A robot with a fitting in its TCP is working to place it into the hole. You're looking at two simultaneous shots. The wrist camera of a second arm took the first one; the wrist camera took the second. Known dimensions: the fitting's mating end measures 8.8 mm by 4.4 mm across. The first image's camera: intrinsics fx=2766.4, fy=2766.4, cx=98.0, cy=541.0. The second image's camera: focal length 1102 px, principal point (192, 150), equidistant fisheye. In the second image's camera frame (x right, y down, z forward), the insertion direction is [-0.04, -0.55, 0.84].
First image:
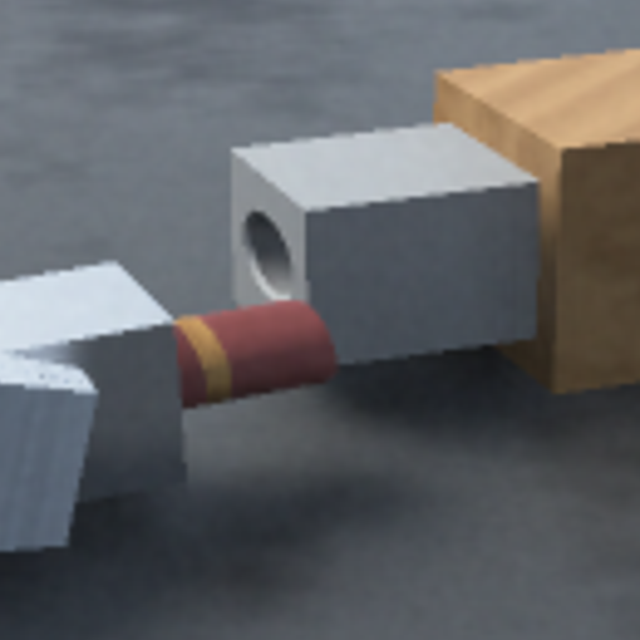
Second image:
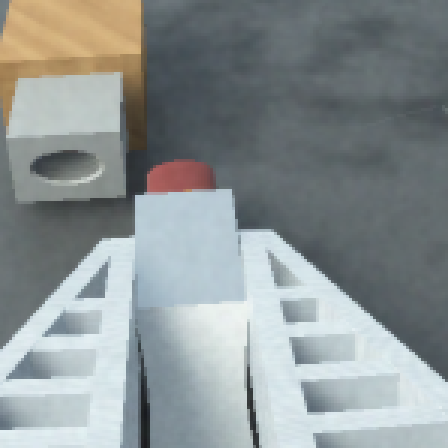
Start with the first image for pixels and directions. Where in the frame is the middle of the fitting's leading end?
(312, 339)
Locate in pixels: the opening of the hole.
(267, 256)
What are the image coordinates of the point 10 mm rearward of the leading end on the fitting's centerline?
(150, 369)
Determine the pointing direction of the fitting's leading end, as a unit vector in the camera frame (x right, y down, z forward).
[0.96, -0.19, 0.22]
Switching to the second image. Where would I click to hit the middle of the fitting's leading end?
(181, 174)
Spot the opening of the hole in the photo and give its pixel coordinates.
(66, 168)
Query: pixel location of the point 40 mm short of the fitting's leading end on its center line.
(198, 414)
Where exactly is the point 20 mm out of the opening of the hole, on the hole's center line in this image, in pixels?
(57, 265)
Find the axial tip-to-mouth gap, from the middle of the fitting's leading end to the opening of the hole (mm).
2 mm
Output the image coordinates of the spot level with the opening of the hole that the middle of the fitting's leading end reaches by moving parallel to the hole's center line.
(180, 163)
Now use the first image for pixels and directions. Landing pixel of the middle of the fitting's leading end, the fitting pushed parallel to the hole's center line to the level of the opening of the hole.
(349, 334)
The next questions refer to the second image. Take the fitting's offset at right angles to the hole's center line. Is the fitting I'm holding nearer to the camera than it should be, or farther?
It's nearer than it should be.
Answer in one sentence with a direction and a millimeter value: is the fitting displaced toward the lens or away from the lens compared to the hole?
It is displaced 1 mm toward the lens.
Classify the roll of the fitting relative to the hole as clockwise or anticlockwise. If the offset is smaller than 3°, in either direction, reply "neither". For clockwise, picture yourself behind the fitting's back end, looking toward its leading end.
neither
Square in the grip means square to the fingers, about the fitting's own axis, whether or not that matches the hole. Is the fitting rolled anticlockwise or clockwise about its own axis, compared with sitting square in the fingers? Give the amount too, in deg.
0.0°
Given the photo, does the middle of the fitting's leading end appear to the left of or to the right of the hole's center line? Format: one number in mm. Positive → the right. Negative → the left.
15
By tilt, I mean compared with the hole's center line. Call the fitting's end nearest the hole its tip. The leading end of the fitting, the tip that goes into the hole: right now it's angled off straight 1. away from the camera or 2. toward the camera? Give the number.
2
